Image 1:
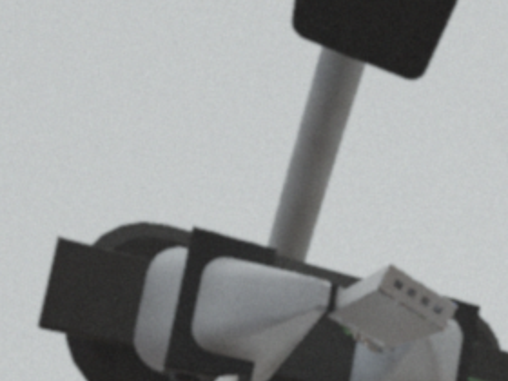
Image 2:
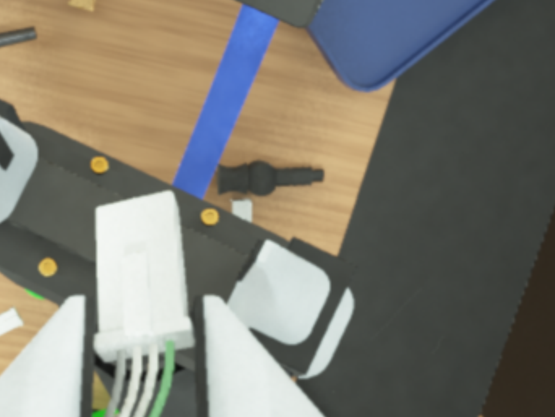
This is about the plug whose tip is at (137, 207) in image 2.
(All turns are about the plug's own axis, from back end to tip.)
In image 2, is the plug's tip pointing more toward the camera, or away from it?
Away
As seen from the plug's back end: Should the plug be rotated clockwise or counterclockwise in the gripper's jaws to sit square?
Clockwise
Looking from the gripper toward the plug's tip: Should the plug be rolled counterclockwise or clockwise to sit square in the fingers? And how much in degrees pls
16 degrees clockwise
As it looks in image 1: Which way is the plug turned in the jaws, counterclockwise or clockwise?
Clockwise
